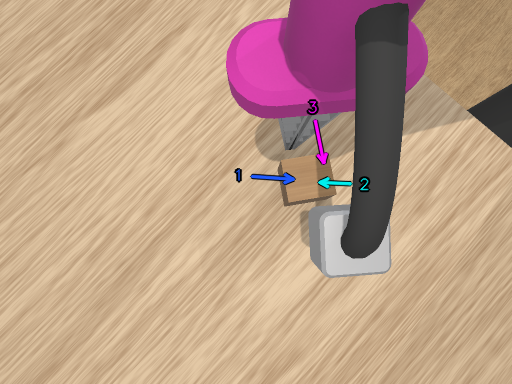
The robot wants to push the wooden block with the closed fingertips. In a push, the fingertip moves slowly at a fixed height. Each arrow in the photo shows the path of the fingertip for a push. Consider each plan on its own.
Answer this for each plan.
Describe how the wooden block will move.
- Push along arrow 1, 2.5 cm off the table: It slides along with almost no turn.
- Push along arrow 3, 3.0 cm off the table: It slides, and turns clockwise by about 15° (seen from above).
